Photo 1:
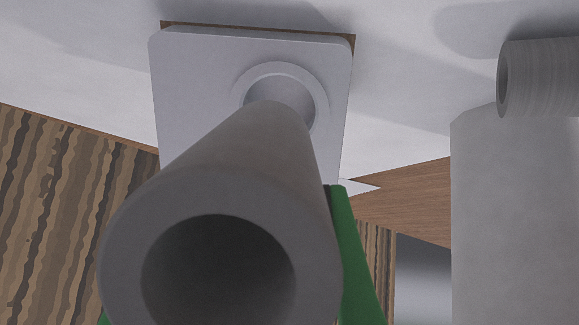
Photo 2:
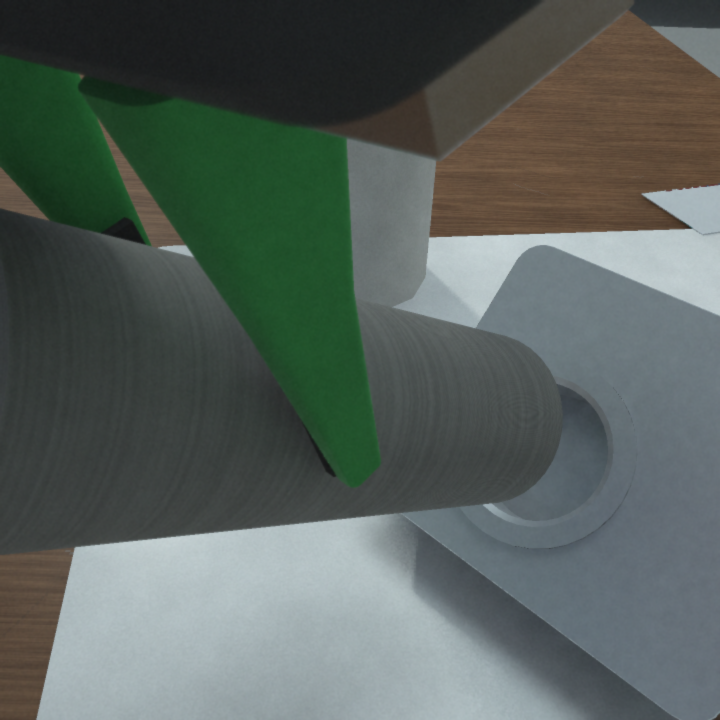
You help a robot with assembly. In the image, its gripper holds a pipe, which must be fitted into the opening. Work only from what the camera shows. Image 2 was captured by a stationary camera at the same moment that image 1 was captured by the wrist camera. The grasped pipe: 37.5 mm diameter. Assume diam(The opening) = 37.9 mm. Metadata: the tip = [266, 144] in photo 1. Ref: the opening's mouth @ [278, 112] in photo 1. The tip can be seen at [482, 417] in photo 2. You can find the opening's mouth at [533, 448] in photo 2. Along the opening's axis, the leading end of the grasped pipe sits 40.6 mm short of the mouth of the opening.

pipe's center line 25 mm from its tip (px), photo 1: [262, 157]
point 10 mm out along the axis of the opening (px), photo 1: [275, 119]
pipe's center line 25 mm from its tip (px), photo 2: [417, 412]
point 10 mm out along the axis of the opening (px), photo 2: [522, 441]
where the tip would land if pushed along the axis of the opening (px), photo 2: [533, 449]
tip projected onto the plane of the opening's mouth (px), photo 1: [278, 112]
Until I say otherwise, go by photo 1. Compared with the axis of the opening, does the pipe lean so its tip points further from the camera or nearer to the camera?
further
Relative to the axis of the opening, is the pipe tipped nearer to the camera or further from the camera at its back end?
nearer
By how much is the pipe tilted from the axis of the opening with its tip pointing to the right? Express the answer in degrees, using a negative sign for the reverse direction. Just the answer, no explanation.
0
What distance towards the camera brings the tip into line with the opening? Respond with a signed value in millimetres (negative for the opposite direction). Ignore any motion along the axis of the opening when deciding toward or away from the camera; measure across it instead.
-0.1
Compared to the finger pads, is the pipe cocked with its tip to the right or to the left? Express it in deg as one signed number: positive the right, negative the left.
+1
